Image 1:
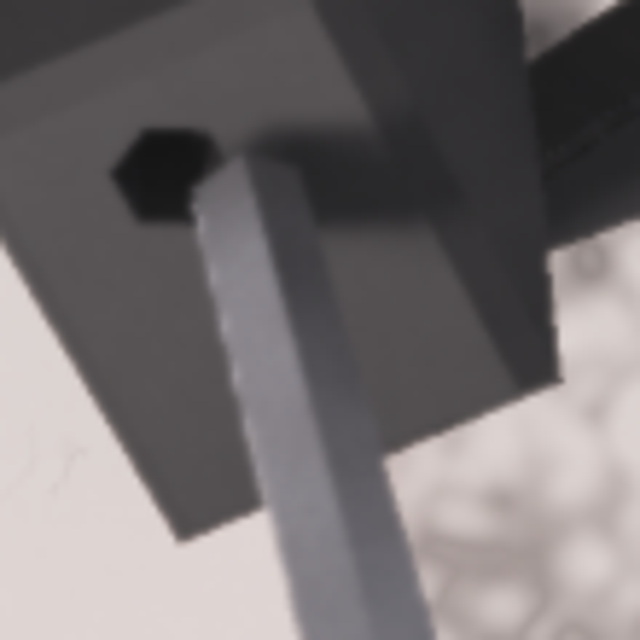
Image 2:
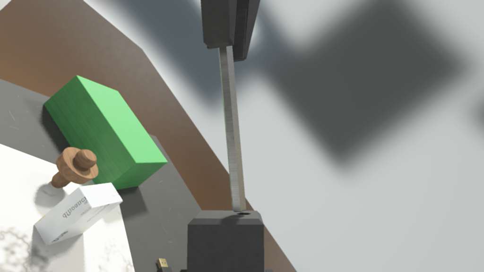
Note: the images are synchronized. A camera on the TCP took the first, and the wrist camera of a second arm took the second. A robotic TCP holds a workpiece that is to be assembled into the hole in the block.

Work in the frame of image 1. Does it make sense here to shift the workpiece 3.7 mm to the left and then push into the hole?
No. Swing the workpiece's rear end 9° to the left, pivoting on its tip. Roll it 18° anticlockwise, as seen from its rear end. Then make that move, and slide it straight in.
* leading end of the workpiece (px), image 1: (248, 200)
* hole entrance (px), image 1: (173, 176)
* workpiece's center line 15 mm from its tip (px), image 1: (296, 379)
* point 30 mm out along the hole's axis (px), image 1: (143, 561)
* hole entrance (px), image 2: (243, 213)
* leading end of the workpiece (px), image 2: (239, 210)
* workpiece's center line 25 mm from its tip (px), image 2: (233, 149)
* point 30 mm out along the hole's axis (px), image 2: (243, 142)
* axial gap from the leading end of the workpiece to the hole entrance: 2.0 mm
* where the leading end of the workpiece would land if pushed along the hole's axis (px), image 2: (239, 215)
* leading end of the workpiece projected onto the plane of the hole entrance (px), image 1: (249, 179)
